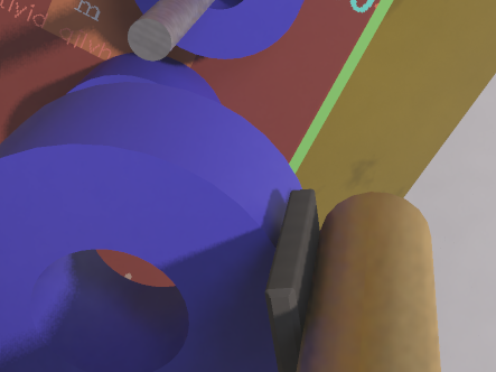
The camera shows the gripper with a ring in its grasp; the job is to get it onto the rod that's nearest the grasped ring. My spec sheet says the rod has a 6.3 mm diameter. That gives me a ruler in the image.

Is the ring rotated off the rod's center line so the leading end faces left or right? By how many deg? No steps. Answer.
Left, 0.7°
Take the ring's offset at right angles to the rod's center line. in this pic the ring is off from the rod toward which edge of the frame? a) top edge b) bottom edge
b
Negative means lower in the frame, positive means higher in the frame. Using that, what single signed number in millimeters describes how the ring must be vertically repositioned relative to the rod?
+10.8 mm
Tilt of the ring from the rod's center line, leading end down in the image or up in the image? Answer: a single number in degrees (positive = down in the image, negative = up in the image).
-0.2
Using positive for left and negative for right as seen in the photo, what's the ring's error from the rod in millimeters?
-9.5 mm
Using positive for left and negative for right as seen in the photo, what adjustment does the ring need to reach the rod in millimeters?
+9.5 mm
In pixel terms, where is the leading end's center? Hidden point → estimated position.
(155, 231)
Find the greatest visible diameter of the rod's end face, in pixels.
46 px
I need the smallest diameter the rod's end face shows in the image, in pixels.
39 px
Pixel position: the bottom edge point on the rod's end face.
(153, 60)
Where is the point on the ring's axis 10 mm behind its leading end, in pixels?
(130, 278)
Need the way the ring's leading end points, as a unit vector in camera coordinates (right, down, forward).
[-0.05, -0.46, 0.89]
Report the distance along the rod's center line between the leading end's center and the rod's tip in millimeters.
39.9 mm
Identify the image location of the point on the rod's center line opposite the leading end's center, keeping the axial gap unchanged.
(47, 143)
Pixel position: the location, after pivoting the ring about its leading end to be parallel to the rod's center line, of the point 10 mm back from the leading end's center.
(129, 278)
